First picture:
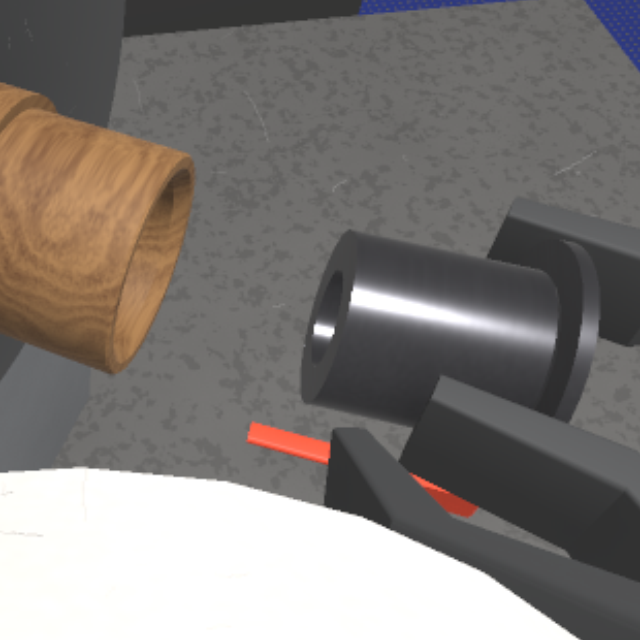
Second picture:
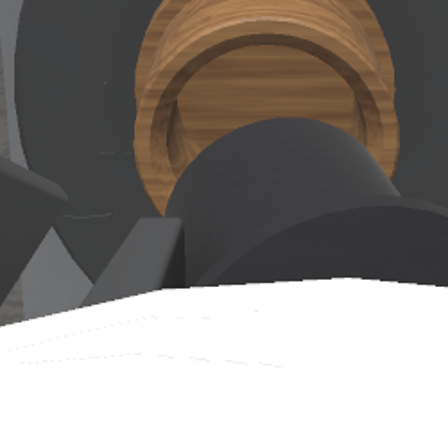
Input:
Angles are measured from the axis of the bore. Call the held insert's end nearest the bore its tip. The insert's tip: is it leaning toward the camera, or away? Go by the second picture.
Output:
toward
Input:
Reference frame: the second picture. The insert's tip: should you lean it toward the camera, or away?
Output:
away
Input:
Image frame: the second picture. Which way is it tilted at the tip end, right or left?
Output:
left
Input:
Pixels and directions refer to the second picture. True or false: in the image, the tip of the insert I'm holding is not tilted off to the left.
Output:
False
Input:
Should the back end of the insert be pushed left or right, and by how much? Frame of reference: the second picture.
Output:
Left, 12.2°
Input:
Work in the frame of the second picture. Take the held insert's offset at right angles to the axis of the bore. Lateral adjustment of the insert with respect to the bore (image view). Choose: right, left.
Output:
Left
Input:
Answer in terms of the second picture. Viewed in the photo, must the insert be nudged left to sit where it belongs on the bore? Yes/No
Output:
Yes
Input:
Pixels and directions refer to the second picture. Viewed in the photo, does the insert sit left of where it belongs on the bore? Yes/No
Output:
No
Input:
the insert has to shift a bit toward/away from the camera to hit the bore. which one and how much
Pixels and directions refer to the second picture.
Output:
away, 0.6 mm
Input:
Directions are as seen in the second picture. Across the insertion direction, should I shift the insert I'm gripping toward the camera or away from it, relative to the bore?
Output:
I should shift it away from the camera.
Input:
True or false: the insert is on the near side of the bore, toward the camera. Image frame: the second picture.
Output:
True
